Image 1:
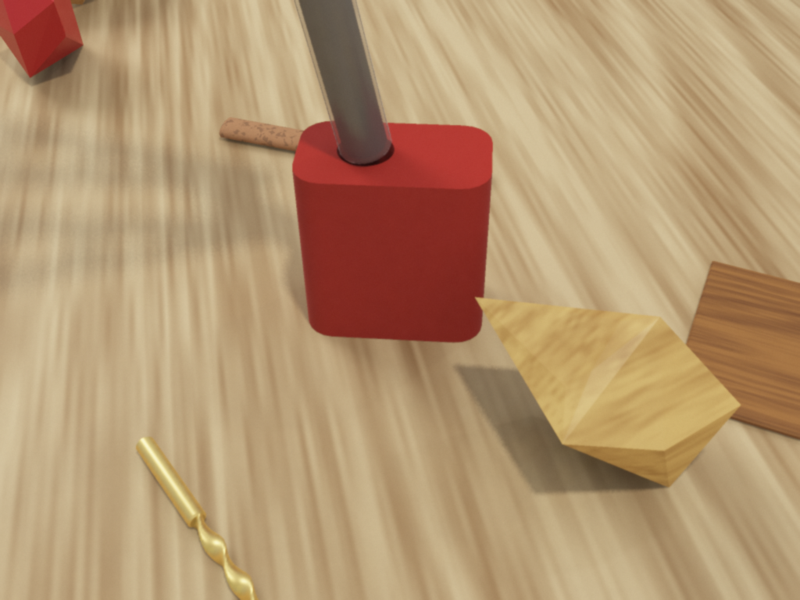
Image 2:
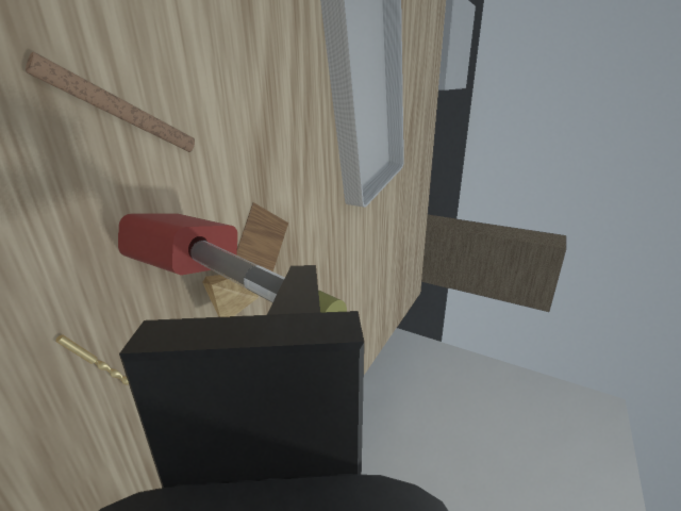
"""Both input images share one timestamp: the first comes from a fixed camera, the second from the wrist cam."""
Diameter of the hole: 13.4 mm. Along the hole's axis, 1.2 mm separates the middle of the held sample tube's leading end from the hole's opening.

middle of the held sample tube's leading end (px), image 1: (366, 148)
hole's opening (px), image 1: (365, 149)
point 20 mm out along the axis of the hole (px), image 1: (362, 71)
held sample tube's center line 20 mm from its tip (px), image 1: (345, 73)
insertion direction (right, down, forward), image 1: [0.01, 0.74, 0.68]
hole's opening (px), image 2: (198, 248)
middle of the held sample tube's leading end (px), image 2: (200, 250)
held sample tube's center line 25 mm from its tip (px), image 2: (226, 263)
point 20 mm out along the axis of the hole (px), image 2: (224, 255)
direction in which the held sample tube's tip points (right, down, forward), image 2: [-0.76, -0.26, 0.60]
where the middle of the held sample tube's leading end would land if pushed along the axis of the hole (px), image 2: (198, 250)
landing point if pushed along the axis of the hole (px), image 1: (366, 153)
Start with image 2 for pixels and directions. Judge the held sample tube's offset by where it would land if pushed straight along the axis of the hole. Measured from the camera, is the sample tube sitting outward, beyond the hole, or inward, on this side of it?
Outward
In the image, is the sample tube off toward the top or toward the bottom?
Bottom
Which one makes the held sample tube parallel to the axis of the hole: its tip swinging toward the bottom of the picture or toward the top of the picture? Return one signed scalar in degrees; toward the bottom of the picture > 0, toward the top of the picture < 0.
6
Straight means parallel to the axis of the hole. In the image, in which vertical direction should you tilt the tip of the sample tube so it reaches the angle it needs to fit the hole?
Down
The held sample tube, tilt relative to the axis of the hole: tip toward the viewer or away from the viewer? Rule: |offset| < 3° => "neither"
away
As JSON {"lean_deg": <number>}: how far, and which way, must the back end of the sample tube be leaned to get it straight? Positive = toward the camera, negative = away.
{"lean_deg": -9}
